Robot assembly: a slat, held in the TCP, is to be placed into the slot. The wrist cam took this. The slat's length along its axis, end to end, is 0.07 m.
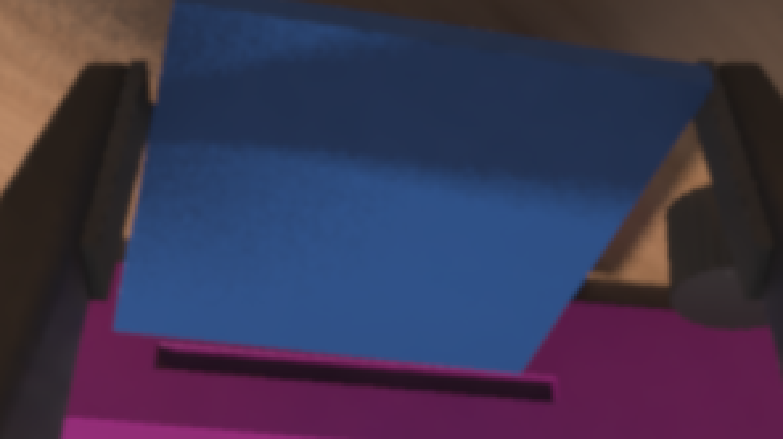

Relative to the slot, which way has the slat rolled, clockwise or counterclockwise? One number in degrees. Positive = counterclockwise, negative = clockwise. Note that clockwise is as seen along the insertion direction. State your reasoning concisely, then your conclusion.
Across its leading end, its midline runs from (114, 321) to (519, 365)
Matched to the slot, that would run from (116, 309) to (519, 377)
So it's rolled about 4° counterclockwise
Answer: +4
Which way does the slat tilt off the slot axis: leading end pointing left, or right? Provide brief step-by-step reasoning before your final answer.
Leading end at (322, 344)
50 mm back along its center line: (407, 144)
If it were straight, that would be at (330, 154)
The difference has a component of 76.5 px right
At about 8.59 px/mm, that's 76.5 / 8.59 = 8.9 mm
Its back end leans asin(8.9 / 50) = 10° that way, so its leading end points left
Answer: Left
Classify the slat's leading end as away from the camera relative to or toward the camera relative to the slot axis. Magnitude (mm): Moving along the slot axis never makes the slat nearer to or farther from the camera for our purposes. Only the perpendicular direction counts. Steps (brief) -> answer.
Leading end at (322, 344), slot at (356, 372)
Gap along the axis ≈ 10.2 mm
Pushed straight in, it lands at (321, 373)
Its miss has a component of 3.0 px toward the camera
Scale that way ≈ 6.3 px/mm
Offset = 3.0 / 6.3 = 0.5 mm
Answer: Toward, 0.5 mm
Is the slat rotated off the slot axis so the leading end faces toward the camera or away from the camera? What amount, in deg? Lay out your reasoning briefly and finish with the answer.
Leading end at (322, 344)
50 mm back along its center line: (407, 144)
If it were straight, that would be at (330, 154)
The difference has a component of 19.4 px away from the camera
At about 7.22 px/mm, that's 19.4 / 7.22 = 2.7 mm
Its back end leans asin(2.7 / 50) = 3° that way, so its leading end points toward the camera
Answer: Toward, 3°
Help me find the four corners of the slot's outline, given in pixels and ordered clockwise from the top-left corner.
(159, 344), (554, 378), (554, 401), (155, 367)
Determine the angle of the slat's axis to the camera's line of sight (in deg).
30°
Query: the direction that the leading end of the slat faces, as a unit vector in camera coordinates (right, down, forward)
[-0.25, 0.65, 0.72]
